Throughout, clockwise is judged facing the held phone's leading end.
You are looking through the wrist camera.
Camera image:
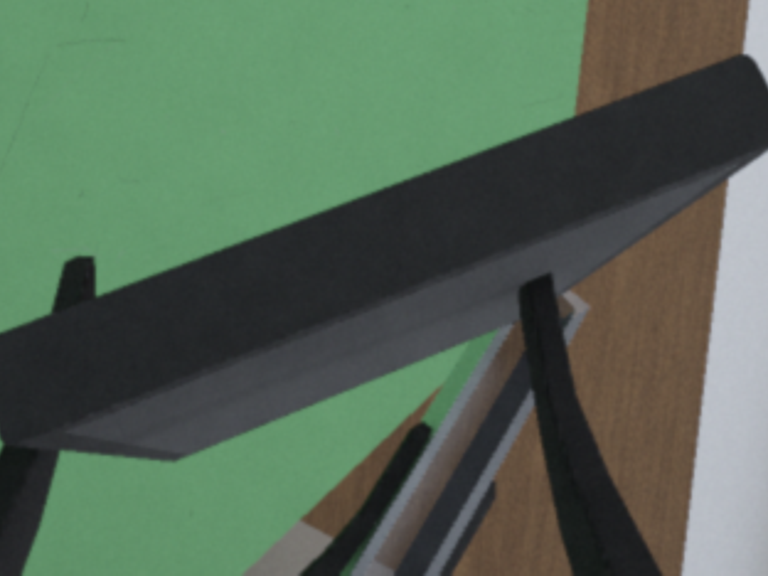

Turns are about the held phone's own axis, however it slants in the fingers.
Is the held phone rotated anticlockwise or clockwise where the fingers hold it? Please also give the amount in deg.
Clockwise, 21 deg
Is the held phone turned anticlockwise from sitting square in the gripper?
No
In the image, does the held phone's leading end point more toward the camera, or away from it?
Away
